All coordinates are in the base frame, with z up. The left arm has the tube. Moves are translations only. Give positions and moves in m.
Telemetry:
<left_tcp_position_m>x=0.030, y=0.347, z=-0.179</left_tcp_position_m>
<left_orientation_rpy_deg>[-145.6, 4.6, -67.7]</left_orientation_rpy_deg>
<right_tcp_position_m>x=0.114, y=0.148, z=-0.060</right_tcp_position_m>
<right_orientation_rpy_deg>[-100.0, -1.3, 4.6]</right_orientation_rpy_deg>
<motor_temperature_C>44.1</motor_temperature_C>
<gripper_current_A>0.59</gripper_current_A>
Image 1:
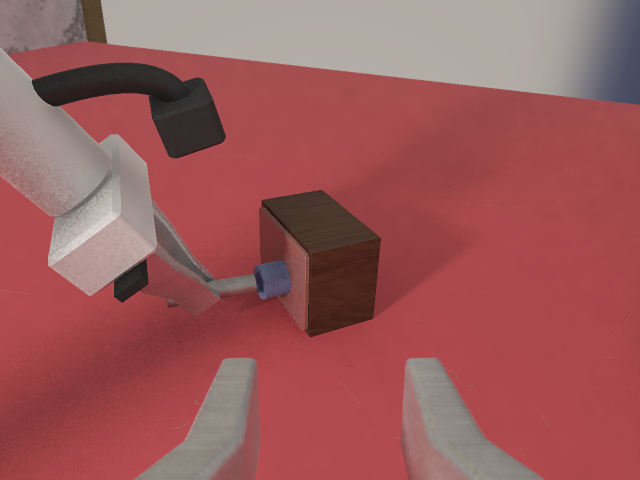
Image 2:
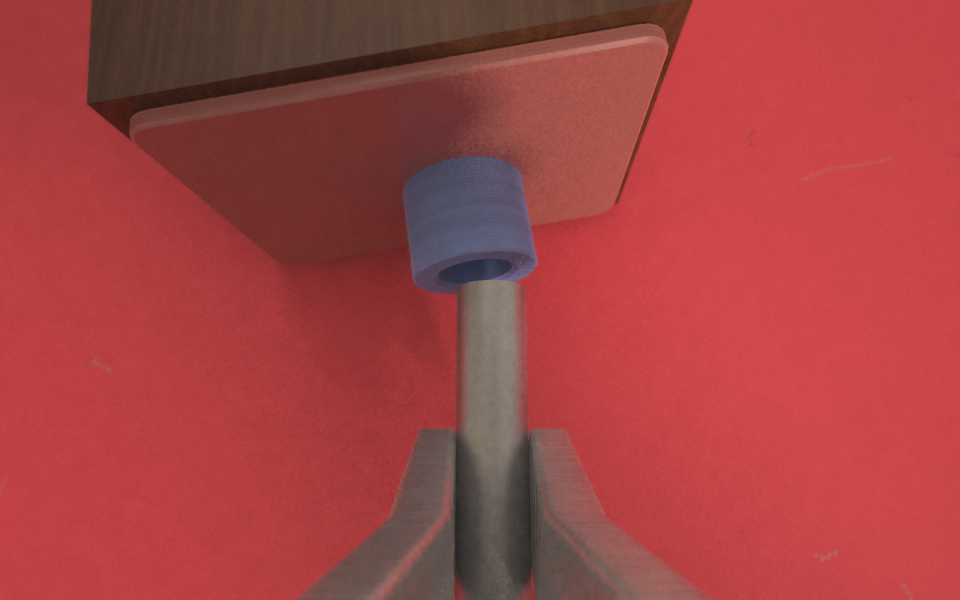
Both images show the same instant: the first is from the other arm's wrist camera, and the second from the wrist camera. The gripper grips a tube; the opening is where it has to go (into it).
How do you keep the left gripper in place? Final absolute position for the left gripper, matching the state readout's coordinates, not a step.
x=0.030, y=0.347, z=-0.179

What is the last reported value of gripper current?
0.59 A
